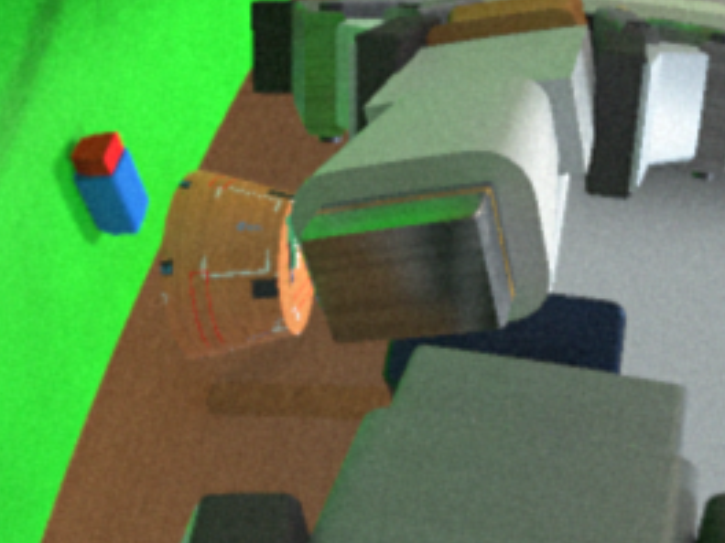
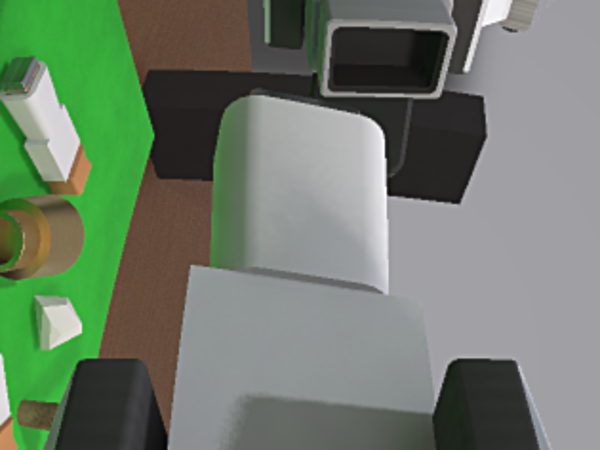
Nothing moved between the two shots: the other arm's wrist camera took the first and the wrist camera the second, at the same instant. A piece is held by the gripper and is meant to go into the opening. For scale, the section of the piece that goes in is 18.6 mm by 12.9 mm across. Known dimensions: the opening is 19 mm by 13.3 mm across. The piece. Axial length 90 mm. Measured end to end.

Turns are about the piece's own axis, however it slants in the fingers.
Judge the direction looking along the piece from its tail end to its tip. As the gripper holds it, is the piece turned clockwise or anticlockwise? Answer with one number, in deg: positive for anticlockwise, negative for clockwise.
-13
